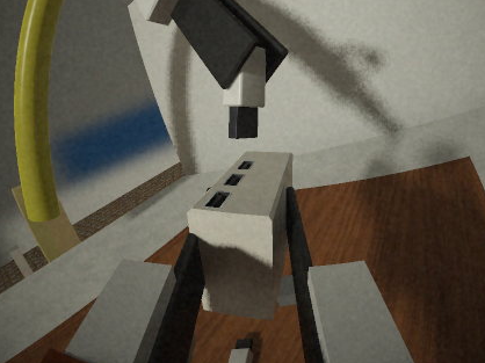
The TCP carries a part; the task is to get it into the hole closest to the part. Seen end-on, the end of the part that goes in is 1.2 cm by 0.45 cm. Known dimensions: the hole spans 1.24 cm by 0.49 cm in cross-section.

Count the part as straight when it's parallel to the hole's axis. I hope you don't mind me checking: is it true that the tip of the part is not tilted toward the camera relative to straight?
No
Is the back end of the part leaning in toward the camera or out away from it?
away
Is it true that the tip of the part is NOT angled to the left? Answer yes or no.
no
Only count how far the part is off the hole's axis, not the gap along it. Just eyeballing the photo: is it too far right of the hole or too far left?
It's too far right.
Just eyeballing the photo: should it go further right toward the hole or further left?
It should go further left.
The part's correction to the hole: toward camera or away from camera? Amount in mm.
Toward camera, 2.1 mm.
